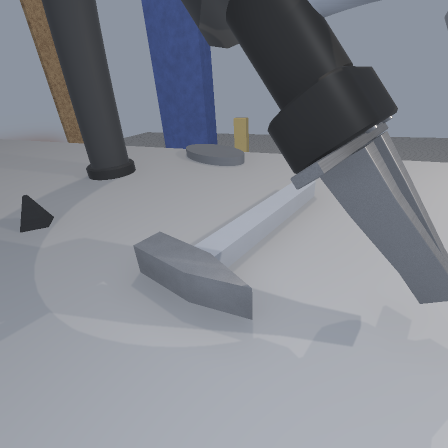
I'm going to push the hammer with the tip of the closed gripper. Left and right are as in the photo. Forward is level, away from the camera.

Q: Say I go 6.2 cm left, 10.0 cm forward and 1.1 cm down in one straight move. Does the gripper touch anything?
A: No
